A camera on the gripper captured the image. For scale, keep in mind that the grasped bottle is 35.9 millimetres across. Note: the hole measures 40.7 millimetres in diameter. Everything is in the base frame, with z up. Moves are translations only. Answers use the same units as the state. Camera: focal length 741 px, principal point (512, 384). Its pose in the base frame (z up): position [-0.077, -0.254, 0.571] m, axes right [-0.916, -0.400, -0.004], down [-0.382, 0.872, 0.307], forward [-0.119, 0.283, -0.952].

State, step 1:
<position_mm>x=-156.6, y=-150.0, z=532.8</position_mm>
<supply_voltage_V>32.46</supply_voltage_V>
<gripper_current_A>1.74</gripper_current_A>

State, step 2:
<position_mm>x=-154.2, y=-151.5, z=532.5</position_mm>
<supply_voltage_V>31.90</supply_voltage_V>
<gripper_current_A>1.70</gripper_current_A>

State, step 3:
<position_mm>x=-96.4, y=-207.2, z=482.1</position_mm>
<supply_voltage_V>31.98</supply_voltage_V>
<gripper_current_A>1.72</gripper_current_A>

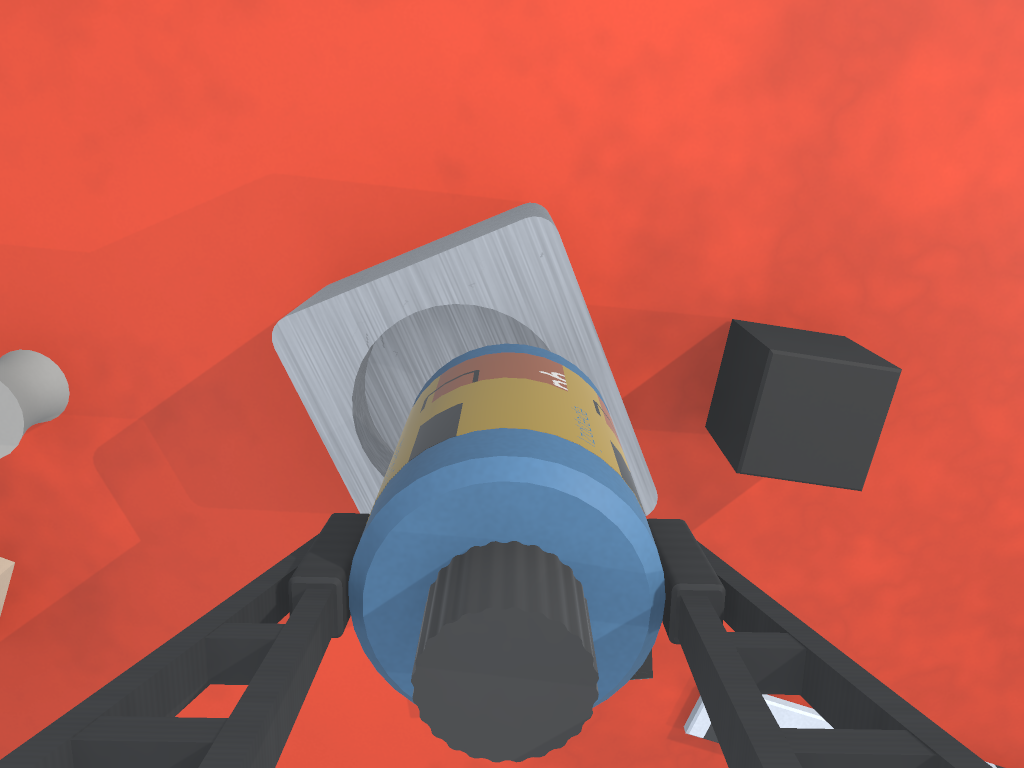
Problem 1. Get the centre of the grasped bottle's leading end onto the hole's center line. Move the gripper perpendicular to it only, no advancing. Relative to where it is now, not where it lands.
x=9.3, y=1.9, z=0.0

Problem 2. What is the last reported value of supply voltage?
31.98 V

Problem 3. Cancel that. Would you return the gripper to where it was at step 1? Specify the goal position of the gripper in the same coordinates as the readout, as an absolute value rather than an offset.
x=-156.6, y=-150.0, z=532.8
